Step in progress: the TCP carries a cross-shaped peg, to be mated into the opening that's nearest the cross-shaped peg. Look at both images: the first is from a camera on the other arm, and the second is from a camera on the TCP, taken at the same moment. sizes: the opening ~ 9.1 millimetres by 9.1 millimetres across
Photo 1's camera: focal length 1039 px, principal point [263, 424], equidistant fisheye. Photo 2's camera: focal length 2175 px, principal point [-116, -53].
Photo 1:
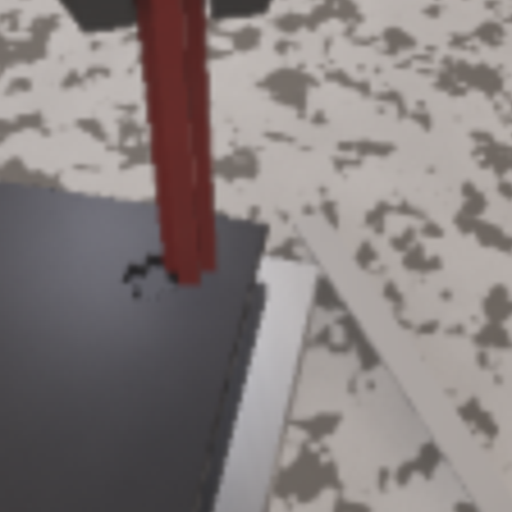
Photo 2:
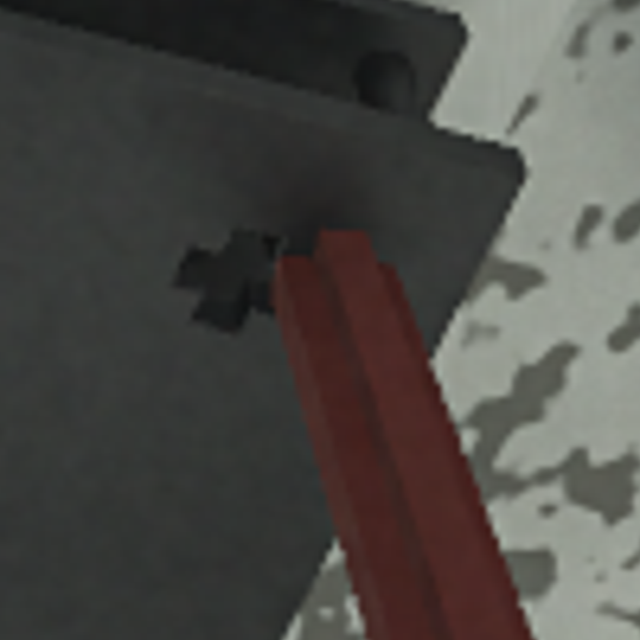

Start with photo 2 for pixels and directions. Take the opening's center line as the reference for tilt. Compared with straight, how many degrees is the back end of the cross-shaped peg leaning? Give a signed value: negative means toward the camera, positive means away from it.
-2.4°
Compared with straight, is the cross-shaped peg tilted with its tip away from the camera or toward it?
It's tilted with its tip away from the camera.
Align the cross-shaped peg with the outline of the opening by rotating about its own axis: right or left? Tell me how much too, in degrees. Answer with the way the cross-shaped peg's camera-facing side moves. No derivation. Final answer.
11.4° right
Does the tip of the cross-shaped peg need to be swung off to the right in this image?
Yes.
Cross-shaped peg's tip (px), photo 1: [191, 264]
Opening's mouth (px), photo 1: [151, 276]
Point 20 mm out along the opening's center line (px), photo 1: [140, 208]
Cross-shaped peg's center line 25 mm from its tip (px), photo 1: [183, 169]
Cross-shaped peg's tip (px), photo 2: [331, 277]
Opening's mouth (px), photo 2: [237, 282]
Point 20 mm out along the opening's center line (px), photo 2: [274, 458]
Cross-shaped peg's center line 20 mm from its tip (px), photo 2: [385, 443]
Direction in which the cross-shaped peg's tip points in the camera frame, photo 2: [0.00, -0.43, 0.91]
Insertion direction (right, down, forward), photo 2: [0.02, -0.47, 0.88]
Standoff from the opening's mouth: 1.0 mm
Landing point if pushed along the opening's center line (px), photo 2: [329, 270]
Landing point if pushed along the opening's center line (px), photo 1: [191, 267]
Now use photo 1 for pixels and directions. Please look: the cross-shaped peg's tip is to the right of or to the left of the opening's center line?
Right
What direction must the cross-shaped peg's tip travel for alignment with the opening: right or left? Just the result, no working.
Left
